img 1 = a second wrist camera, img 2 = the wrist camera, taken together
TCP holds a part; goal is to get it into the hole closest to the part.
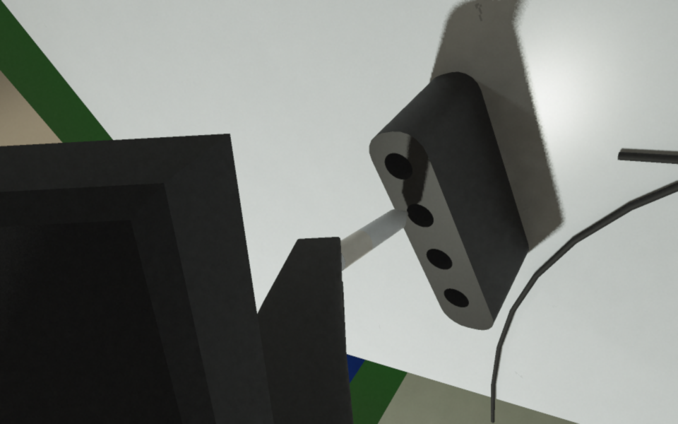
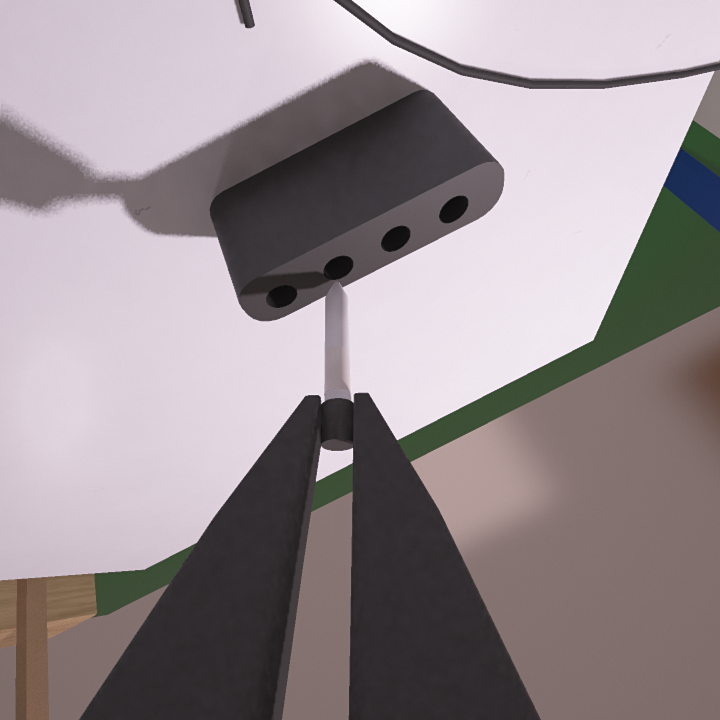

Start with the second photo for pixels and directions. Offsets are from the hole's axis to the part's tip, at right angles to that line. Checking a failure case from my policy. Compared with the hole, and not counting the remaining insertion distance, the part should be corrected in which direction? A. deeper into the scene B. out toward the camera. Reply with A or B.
B
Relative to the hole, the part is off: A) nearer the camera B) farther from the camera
B
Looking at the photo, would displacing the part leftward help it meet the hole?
No
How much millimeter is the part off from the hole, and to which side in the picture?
3 mm to the left
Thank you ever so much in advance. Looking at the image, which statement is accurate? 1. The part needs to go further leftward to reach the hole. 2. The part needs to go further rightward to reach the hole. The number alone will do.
2
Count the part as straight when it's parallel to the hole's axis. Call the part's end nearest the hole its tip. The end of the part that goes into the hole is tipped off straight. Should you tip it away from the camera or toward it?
toward
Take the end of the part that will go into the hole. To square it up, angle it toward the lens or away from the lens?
Toward the lens
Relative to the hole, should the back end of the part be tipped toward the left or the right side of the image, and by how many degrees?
Toward the right side, 19 degrees
